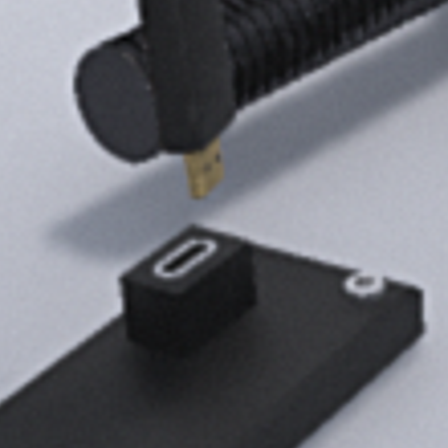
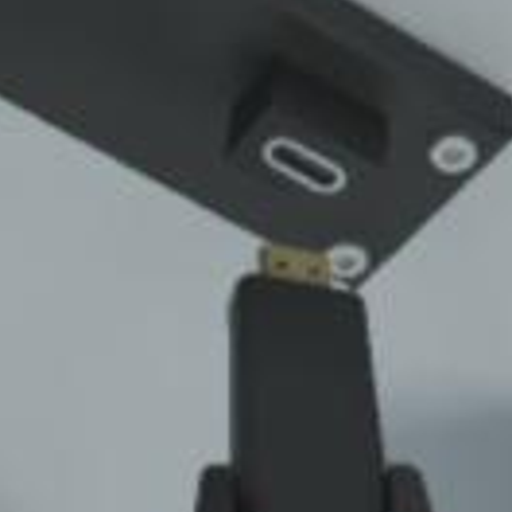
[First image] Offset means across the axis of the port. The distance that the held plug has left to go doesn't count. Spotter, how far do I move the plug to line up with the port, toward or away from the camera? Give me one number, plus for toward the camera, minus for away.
-1.0 mm
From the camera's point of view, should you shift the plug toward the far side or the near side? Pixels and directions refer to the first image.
The far side
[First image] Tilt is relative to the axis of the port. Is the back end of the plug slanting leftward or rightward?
It slants leftward.
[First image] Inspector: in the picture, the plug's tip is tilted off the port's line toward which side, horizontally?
Right
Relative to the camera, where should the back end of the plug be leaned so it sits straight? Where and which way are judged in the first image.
Toward the camera
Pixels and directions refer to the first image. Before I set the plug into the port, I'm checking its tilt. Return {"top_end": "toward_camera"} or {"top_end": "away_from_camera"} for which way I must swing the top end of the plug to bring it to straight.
{"top_end": "toward_camera"}
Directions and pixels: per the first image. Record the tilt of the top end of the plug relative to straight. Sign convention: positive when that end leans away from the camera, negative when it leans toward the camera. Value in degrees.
7°
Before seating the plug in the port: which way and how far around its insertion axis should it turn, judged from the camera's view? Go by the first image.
clockwise 18°
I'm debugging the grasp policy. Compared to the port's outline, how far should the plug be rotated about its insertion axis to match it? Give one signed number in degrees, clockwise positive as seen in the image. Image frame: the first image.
18°
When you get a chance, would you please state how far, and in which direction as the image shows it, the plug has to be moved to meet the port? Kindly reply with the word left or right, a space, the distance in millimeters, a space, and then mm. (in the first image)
left 4.0 mm
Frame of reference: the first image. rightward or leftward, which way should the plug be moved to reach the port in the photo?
leftward
